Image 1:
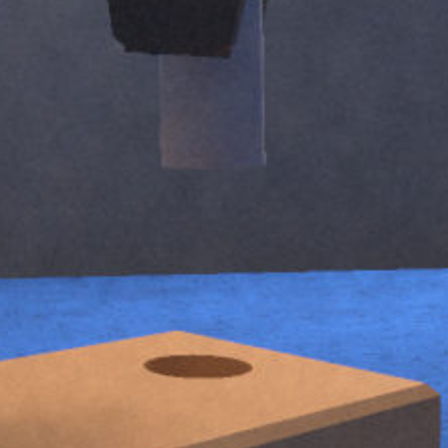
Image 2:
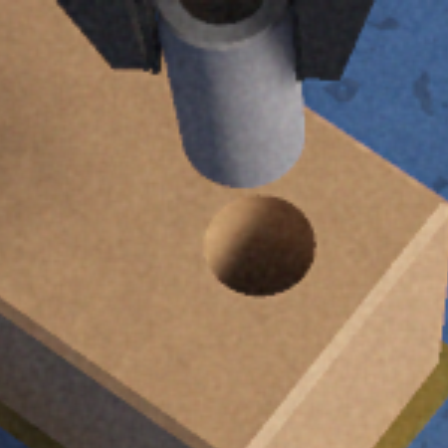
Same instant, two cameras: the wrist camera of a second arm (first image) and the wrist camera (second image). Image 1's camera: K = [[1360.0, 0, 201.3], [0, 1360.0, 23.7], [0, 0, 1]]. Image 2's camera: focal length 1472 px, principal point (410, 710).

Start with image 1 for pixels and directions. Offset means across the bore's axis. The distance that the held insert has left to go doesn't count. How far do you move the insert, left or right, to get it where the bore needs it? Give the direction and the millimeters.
1.1 mm left

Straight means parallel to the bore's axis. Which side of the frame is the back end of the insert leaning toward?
Left

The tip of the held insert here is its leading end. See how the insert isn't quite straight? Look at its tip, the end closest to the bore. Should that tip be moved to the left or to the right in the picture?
Left

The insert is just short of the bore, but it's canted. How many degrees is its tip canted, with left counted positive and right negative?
-2.3°
